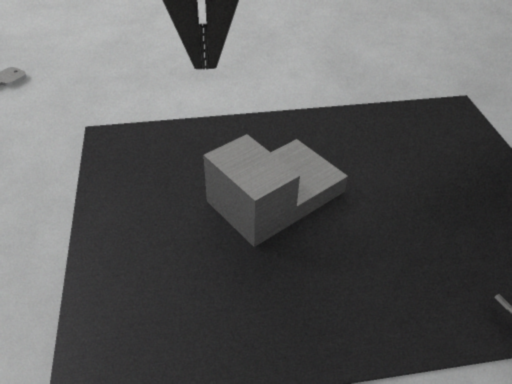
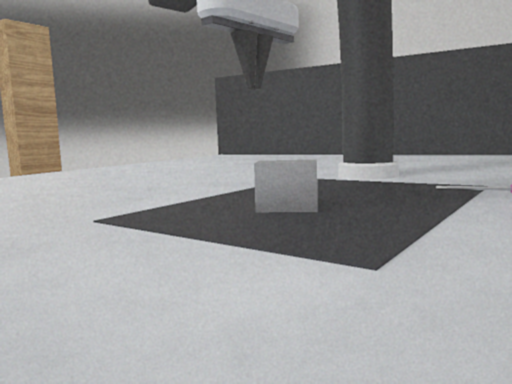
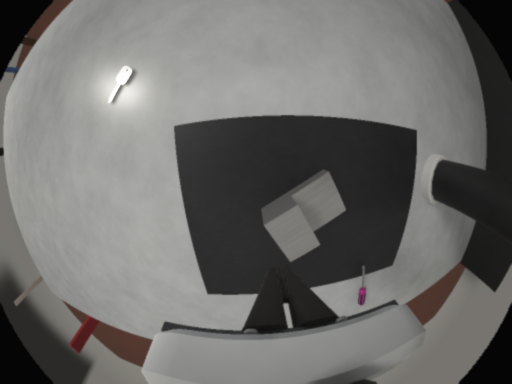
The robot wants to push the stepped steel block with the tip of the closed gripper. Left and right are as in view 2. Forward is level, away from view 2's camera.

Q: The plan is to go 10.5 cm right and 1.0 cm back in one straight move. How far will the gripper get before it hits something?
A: All the way
